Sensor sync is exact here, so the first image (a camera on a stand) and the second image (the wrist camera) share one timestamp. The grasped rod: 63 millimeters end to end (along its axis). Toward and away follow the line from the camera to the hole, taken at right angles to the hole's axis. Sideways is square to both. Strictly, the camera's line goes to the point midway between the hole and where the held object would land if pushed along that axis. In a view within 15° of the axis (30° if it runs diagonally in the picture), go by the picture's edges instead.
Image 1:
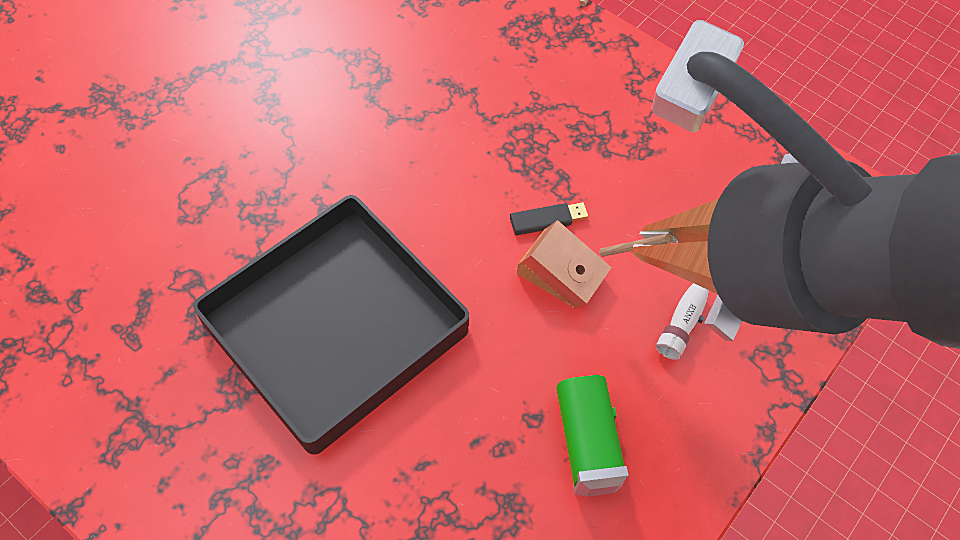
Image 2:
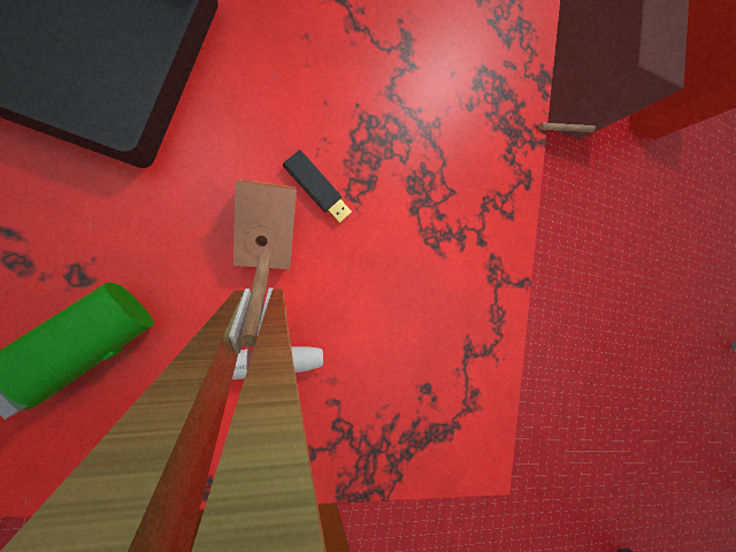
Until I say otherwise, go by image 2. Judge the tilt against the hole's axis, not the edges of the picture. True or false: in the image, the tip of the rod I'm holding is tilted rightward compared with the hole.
True
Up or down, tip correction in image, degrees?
Down 11.2°
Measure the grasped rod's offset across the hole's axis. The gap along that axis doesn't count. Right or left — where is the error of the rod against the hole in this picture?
Right
